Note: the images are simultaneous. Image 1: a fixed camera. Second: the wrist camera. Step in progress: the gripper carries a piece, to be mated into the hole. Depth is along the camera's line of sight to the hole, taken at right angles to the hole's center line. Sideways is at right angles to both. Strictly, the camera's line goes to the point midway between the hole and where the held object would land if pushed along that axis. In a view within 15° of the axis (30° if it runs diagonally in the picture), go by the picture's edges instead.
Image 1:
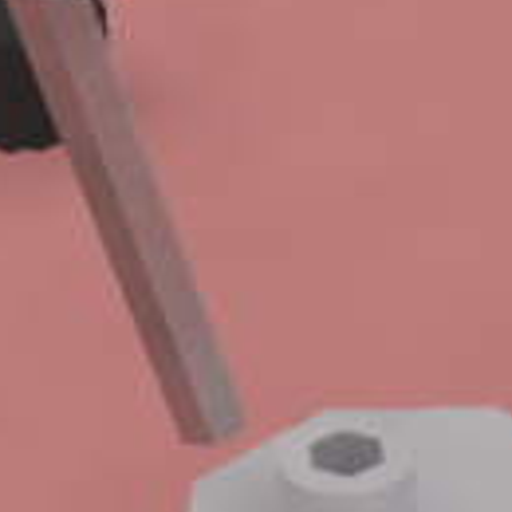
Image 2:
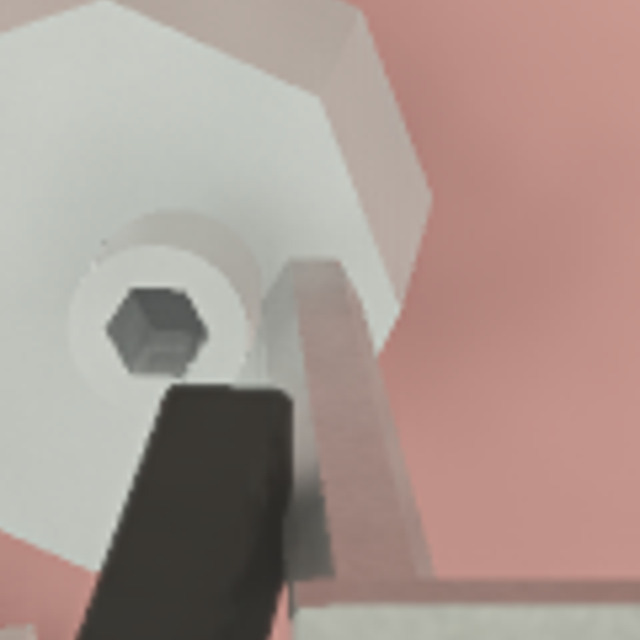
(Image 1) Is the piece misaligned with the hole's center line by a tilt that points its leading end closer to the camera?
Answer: No
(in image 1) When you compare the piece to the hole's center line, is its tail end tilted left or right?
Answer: Left
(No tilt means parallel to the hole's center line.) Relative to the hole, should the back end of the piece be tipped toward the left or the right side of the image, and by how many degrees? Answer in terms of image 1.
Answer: Toward the right side, 13.2 degrees
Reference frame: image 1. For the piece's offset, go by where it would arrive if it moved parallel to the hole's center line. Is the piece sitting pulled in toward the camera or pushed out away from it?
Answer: Pushed out away from the camera, 1 mm.
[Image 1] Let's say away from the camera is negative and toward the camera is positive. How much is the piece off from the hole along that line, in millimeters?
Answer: -1 mm
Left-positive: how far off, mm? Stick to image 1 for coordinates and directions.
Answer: 12 mm
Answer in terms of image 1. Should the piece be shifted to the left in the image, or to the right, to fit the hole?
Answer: It should be shifted to the right.
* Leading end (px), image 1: (214, 427)
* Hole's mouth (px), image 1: (346, 453)
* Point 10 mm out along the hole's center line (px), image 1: (341, 360)
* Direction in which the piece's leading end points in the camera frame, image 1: [0.30, 0.80, 0.52]
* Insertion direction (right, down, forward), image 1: [0.07, 0.88, 0.47]
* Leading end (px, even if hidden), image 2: (311, 301)
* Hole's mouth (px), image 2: (157, 332)
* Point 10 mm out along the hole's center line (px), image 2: (127, 389)
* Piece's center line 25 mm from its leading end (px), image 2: (327, 388)
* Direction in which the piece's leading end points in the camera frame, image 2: [-0.14, -0.01, 0.99]
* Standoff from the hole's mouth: 3 mm
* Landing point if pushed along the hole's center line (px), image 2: (317, 286)
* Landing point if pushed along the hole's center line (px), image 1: (216, 452)
